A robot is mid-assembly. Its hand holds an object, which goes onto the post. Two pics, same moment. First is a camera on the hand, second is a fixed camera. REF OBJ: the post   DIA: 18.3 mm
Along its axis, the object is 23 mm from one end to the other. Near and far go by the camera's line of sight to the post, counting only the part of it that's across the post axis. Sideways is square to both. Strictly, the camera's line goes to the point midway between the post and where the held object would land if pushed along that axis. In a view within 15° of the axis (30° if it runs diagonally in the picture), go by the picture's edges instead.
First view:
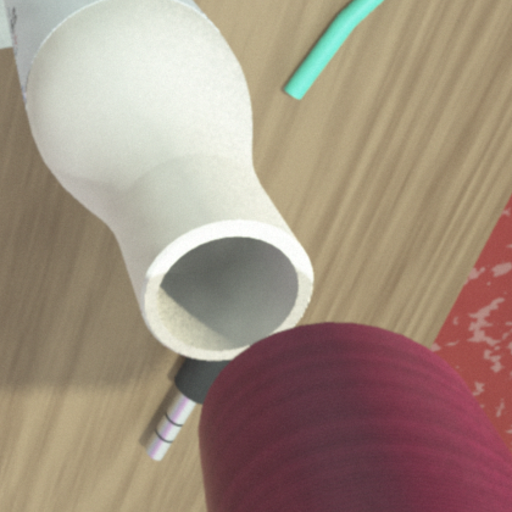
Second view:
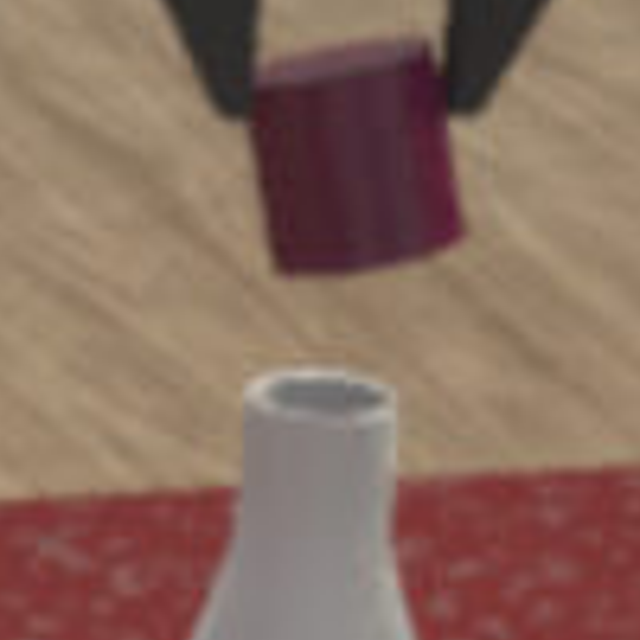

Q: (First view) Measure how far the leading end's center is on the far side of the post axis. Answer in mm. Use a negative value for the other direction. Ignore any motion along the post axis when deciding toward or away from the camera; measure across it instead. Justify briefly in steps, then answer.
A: The first view: leading end at (337, 441), post at (227, 295)
The second view: leading end at (369, 253), post at (322, 395)
Let g be the gap along the axis, d the offset away from the first view's camera, and s the offset to the right in the first view
s ≈ 2.9 mm
In the first view it looks 14.2 mm out along the axis: 0.68 g + 0.74 d - 0.02 s = 14.2
In the second view it looks 16.9 mm out along the axis: 0.95 g - 0.21 d + 0.22 s = 16.9
Solving: g = 17.8 mm, d = 2.9 mm
=> 2.9
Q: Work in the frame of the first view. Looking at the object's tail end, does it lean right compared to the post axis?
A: No
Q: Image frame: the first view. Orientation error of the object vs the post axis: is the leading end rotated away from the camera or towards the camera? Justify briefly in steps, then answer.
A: If it were straight, the object would be seen about 52° from end-on
It's seen about 38° from end-on
Its tail end leans 52 - 38 = 14° towards the camera, so its leading end points away from the camera
=> Away
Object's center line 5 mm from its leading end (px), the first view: (352, 483)
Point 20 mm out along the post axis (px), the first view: (303, 452)
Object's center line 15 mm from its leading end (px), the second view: (347, 128)
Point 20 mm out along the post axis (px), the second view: (334, 232)
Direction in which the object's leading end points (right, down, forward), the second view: [0.20, 0.94, 0.28]
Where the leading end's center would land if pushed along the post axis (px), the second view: (359, 398)
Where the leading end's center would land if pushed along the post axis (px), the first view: (263, 305)
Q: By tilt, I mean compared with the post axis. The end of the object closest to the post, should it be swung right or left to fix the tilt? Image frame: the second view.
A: It should be swung left.
